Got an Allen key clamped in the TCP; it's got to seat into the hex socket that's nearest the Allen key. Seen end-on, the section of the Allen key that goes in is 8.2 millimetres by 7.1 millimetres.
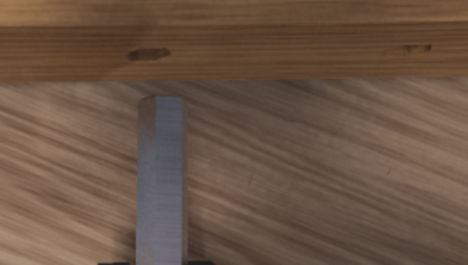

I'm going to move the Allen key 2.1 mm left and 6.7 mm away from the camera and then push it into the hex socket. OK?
Not yet. Tilt the Allen key's rear end 3.8° right and 3.5° away from the camera, pivoting on its tip. Then make that move, and guide it straight in.
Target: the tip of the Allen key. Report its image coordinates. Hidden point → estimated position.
(162, 99)
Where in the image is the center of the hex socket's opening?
(147, 54)
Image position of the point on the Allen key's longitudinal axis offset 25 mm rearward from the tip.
(161, 251)
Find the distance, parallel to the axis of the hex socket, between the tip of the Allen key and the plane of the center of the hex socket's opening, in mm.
9.9 mm
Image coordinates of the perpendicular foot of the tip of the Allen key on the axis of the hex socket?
(151, 108)
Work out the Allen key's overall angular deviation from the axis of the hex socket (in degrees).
5.2°
